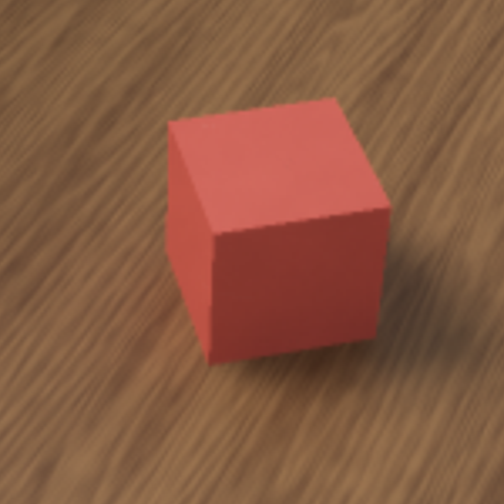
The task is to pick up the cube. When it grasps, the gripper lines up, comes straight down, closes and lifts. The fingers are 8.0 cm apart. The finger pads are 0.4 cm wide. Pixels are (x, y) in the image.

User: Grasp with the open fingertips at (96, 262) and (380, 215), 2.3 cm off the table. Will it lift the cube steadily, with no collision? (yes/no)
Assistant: yes
